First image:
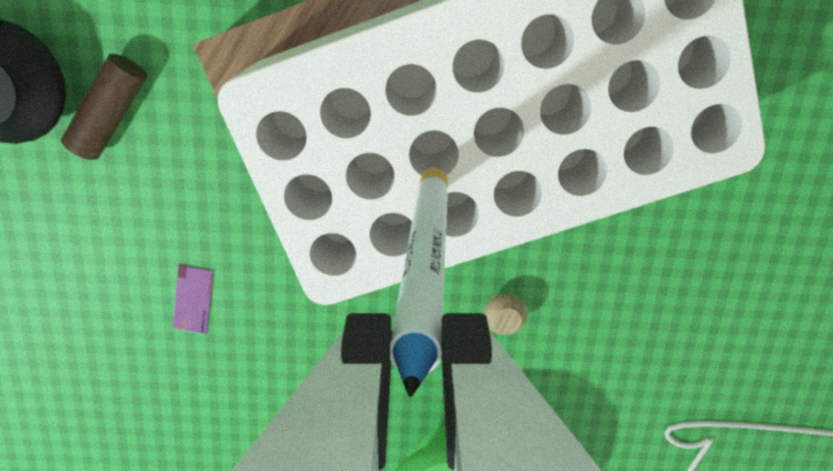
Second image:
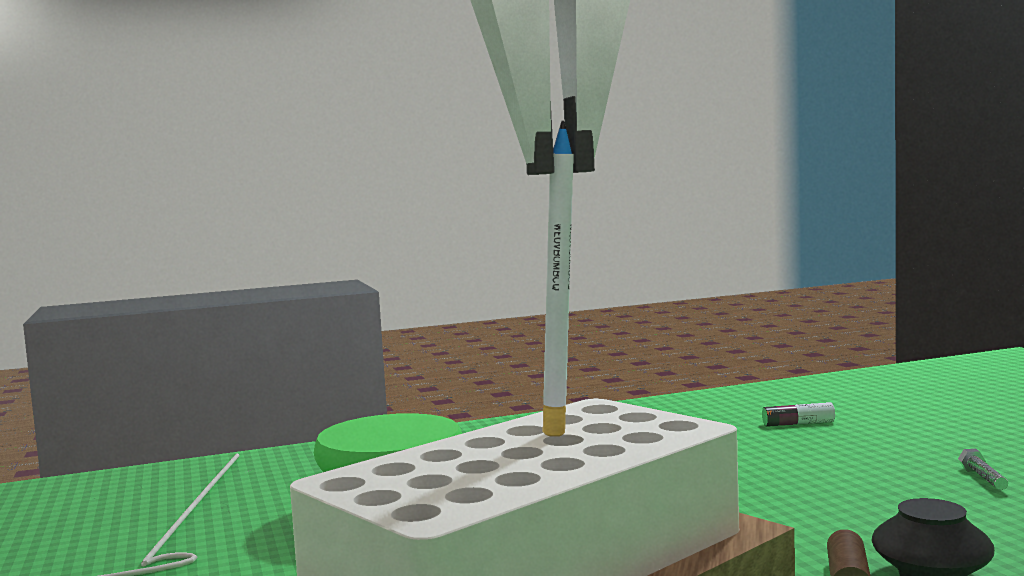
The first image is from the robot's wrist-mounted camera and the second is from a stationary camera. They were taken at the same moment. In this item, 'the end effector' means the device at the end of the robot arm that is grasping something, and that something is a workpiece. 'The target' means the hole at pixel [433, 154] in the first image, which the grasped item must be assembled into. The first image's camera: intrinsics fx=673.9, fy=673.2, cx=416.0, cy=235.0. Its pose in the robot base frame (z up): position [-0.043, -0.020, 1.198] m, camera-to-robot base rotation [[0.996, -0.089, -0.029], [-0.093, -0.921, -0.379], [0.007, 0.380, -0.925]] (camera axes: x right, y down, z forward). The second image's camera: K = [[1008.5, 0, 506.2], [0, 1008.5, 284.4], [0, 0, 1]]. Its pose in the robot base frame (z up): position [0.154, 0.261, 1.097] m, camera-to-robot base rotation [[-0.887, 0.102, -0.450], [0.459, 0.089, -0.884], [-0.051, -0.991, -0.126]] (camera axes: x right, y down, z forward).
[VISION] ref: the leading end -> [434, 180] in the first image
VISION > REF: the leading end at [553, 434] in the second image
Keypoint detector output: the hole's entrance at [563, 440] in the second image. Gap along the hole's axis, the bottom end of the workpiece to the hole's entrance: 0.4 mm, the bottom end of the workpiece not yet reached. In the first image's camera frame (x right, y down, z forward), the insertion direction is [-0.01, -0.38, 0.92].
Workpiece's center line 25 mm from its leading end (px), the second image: [555, 374]

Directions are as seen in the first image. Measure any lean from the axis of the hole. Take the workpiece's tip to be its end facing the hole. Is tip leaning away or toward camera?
away

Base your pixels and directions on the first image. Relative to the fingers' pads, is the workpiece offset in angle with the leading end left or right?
Right
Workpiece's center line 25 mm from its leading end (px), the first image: [431, 202]
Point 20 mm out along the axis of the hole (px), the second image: [561, 391]
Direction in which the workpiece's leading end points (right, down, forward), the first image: [0.05, -0.34, 0.94]
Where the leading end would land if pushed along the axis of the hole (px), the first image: [434, 180]

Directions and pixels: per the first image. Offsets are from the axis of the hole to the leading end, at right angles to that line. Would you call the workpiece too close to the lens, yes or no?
No

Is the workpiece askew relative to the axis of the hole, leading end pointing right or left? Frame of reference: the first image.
Right
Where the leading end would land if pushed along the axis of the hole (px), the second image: [553, 435]
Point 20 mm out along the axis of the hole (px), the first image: [435, 172]
